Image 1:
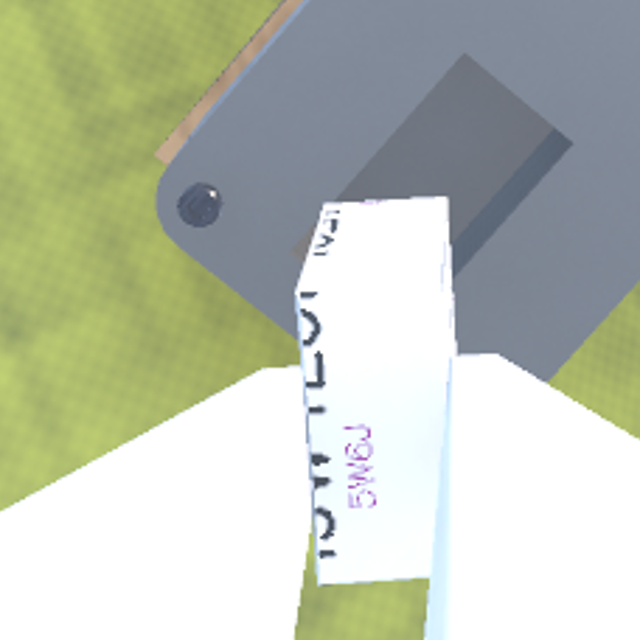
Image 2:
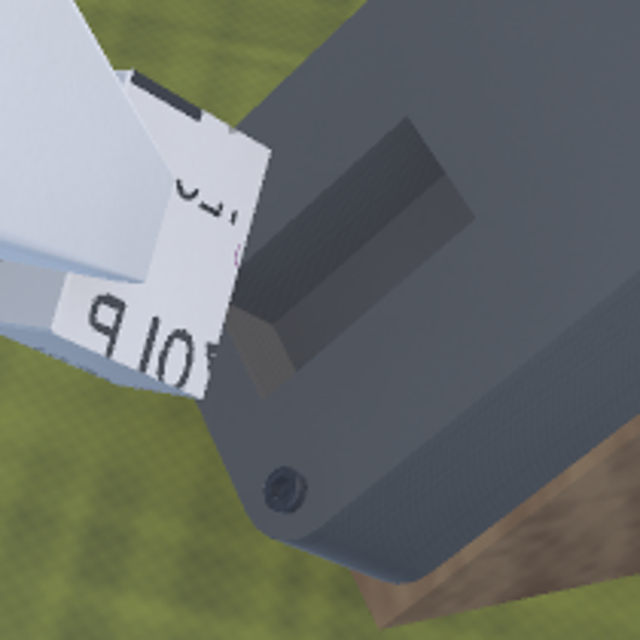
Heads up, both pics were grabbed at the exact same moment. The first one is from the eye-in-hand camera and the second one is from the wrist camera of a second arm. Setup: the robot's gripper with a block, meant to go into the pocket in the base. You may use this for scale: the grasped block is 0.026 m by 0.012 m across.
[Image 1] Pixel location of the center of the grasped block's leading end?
[394, 324]
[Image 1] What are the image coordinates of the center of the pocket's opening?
[431, 198]
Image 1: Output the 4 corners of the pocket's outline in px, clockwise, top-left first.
[464, 52], [573, 143], [398, 340], [288, 252]
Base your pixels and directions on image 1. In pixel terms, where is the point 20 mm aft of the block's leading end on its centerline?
[379, 430]
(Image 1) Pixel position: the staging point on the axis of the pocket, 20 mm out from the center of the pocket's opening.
[424, 271]
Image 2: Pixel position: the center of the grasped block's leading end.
[195, 269]
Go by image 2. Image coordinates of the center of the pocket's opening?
[334, 258]
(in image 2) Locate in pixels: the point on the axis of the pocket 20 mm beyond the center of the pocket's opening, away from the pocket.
[213, 191]
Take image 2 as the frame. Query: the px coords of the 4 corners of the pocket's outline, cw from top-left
[209, 294], [407, 115], [476, 218], [262, 401]
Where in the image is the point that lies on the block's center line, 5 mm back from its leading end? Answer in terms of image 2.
[162, 253]
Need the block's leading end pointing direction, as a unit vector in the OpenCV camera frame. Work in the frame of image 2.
[0.73, 0.37, 0.57]
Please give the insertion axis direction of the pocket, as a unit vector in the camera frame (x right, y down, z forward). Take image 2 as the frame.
[0.73, 0.37, 0.57]
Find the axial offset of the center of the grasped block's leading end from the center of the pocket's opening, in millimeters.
16 mm
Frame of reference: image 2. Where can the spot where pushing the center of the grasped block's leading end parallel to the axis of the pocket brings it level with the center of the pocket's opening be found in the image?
[292, 318]
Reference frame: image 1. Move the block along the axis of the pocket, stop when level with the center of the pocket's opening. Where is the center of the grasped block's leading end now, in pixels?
[403, 260]
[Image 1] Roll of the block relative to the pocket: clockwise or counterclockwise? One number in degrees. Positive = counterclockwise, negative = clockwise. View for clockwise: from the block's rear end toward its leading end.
44
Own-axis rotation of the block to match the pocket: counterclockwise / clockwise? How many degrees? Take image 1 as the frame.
clockwise, 44°
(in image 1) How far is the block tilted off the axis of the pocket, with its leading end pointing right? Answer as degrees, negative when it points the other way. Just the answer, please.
0
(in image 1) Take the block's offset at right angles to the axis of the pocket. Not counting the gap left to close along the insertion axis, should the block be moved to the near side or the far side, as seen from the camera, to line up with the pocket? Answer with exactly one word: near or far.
near
